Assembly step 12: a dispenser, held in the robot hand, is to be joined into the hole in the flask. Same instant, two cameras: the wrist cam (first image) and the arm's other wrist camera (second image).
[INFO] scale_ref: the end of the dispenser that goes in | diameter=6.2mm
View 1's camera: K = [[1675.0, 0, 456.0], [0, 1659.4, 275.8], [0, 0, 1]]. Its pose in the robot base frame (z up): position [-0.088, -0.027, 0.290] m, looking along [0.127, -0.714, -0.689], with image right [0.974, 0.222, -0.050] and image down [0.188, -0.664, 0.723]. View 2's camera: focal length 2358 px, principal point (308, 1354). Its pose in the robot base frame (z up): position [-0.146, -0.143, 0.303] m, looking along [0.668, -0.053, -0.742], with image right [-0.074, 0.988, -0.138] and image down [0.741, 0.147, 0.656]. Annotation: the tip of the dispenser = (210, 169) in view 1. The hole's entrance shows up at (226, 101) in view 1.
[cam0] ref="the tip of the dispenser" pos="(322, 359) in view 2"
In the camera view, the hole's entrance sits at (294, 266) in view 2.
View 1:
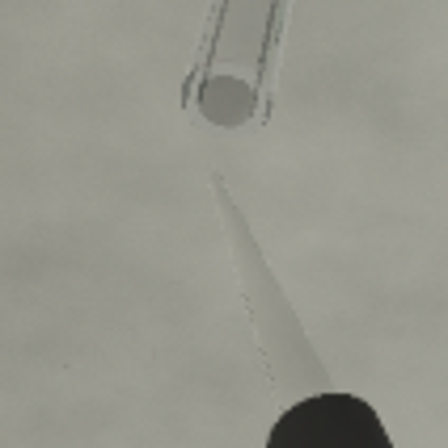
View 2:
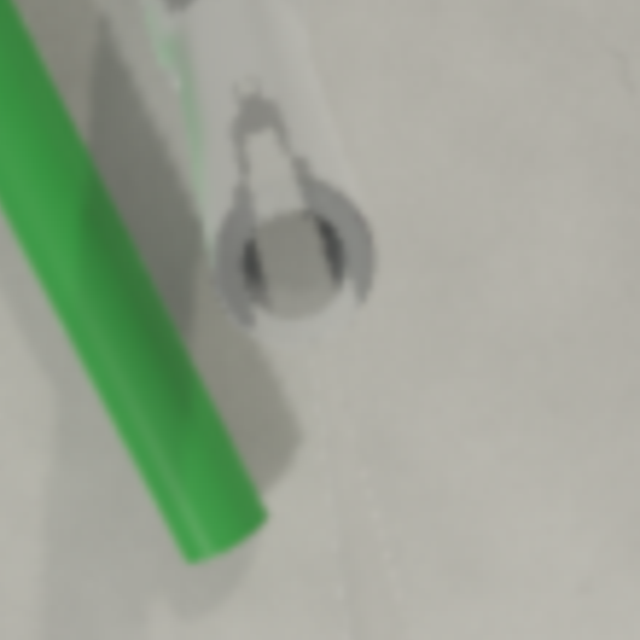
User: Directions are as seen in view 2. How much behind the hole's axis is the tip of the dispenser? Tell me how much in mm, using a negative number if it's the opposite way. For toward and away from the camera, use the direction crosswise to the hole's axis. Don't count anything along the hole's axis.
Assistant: 0.2

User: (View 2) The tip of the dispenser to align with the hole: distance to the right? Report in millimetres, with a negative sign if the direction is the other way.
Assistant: -0.2

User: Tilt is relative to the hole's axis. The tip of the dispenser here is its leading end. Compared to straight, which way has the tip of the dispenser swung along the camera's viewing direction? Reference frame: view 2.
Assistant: Toward the camera

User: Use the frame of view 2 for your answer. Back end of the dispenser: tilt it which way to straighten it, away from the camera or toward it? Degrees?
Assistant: Toward the camera, 18°
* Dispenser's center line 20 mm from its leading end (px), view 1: (248, 261)
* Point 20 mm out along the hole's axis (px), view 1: (206, 183)
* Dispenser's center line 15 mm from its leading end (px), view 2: (356, 526)
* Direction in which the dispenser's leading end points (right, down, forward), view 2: [-0.13, -0.86, 0.49]
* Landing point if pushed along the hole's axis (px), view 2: (297, 268)
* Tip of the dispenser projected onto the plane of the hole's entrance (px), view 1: (227, 99)

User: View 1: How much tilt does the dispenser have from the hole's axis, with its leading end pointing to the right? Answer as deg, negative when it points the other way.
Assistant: -17

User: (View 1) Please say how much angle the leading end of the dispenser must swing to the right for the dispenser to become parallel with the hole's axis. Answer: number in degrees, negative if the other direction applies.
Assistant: 17
